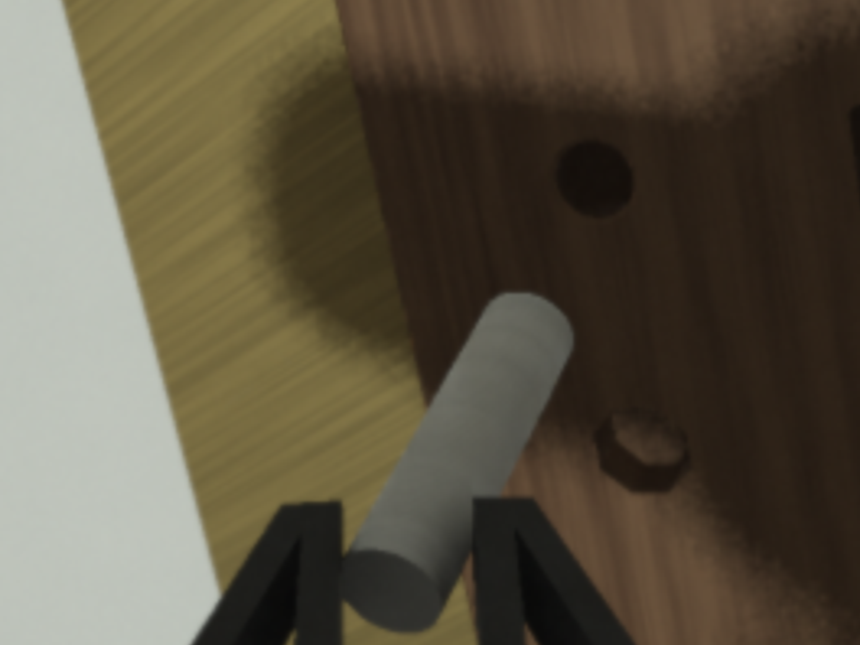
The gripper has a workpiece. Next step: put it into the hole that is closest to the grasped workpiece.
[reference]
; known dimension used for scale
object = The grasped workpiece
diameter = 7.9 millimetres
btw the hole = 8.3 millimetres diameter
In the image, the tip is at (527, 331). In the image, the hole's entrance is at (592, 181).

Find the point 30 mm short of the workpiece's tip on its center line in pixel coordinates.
(394, 581)
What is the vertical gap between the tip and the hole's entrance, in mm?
37.4 mm
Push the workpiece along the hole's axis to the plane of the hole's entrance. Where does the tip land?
(641, 179)
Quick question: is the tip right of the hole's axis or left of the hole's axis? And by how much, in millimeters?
Right, 5.1 mm
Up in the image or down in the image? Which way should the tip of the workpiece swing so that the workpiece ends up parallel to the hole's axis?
Down
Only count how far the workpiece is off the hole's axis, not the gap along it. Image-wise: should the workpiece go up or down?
Down
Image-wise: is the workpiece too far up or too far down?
Too far up
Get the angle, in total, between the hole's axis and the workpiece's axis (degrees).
11.9°
